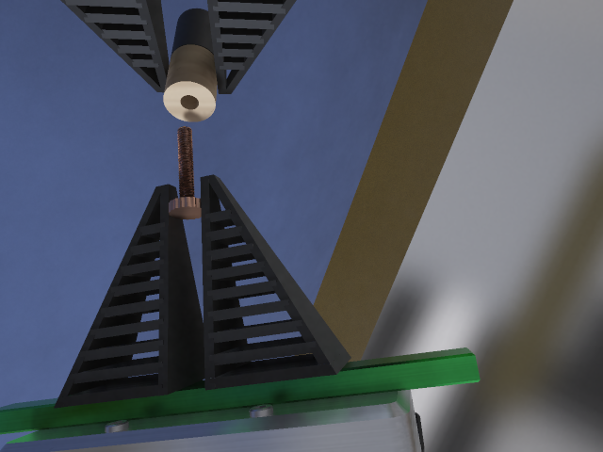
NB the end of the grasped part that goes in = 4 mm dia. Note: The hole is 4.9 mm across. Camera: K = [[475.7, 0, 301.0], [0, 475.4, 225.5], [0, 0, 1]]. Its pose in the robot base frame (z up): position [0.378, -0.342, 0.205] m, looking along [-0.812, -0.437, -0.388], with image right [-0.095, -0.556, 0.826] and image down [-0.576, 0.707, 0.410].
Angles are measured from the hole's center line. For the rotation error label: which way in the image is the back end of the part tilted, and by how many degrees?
Right, 8°
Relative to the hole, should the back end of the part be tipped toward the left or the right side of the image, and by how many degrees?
Toward the left side, 8 degrees
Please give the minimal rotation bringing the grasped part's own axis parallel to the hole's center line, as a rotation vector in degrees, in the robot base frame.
[-2, 11, -14]
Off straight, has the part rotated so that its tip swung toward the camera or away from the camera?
Toward the camera
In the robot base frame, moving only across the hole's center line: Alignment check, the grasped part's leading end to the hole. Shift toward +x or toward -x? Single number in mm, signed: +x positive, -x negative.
4.8
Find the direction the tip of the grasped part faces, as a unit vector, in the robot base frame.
[0.30, -0.74, -0.60]
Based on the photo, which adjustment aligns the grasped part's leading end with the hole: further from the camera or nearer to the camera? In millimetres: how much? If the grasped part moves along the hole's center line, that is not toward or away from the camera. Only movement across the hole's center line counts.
Nearer, 5.4 mm
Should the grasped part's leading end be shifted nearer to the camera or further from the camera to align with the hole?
Nearer
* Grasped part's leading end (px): (184, 129)
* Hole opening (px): (189, 102)
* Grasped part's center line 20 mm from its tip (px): (187, 197)
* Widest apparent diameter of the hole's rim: 19 px
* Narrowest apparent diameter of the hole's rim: 14 px
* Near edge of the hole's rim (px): (190, 95)
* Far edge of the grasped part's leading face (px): (183, 133)
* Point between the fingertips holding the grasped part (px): (187, 182)
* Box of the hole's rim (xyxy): [180, 95, 198, 109]
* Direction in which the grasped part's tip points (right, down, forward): [-0.11, -0.94, 0.32]
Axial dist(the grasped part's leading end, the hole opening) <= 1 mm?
No
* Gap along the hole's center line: 5.1 mm
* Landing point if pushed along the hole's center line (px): (186, 117)
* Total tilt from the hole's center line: 18°
